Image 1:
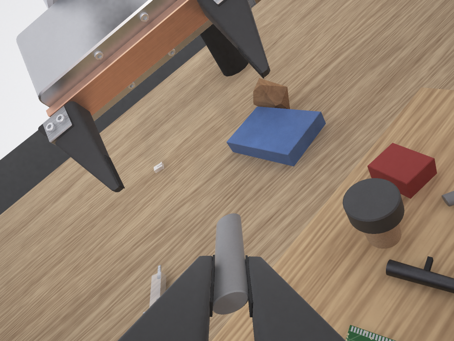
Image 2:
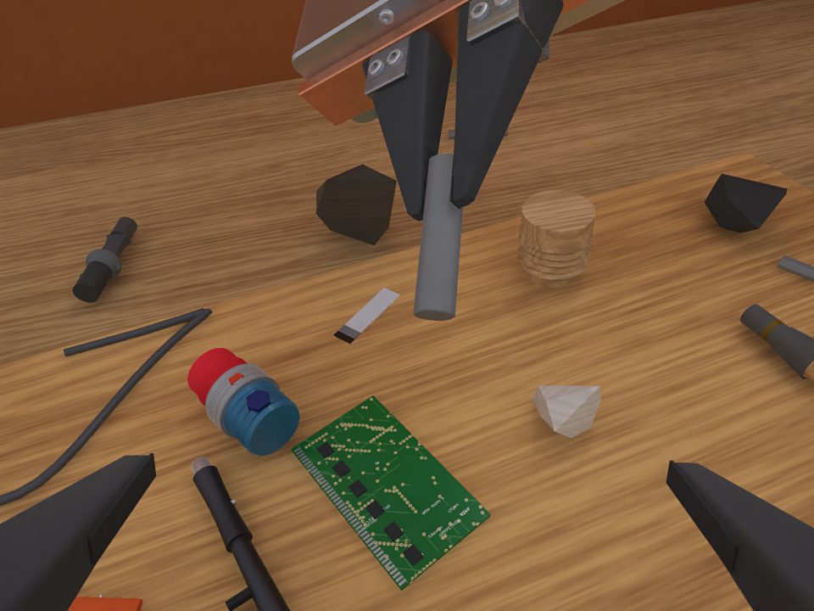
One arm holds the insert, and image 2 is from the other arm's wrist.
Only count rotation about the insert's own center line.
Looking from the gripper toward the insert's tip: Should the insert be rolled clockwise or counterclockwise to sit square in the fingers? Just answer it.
clockwise
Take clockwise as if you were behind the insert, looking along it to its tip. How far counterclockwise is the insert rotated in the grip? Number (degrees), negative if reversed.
31.5
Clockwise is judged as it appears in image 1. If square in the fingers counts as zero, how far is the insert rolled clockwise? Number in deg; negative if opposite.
-31.5
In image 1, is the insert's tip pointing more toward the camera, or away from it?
away
